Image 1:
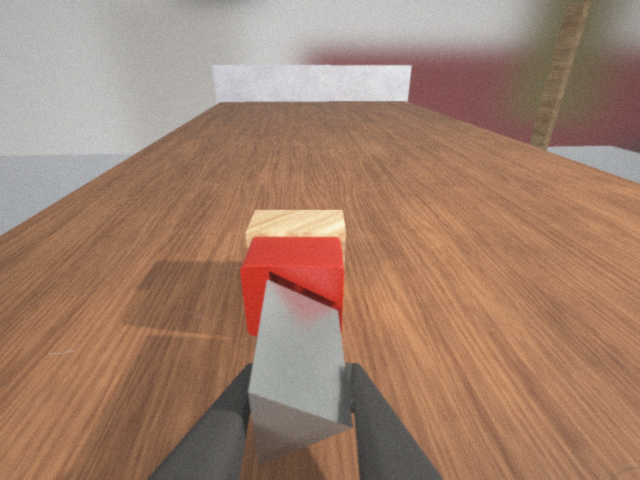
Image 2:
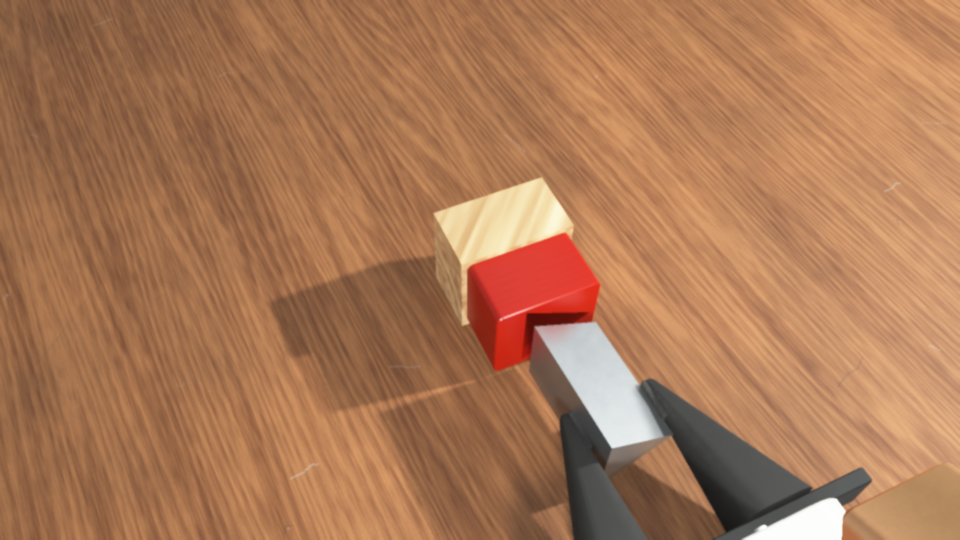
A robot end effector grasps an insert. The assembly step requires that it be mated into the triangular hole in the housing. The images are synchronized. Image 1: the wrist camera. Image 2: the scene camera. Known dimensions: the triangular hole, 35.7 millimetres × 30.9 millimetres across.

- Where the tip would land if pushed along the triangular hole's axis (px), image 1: [293, 303]

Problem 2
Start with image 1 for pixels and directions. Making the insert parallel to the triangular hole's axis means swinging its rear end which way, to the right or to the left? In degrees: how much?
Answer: Left, 2 degrees

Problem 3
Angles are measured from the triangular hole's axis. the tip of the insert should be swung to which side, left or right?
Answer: right
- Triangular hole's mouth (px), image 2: [546, 328]
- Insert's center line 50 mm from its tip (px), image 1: [287, 412]
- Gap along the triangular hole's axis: 6.2 mm
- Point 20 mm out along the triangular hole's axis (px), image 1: [290, 333]
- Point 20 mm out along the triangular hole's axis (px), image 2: [569, 367]
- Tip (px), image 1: [292, 311]
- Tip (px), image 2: [553, 340]
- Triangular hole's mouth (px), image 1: [293, 303]
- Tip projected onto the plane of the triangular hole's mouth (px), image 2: [546, 328]
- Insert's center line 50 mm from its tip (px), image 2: [619, 442]

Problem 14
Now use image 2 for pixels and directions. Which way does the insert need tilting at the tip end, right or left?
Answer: Right

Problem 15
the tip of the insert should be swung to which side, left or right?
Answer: right
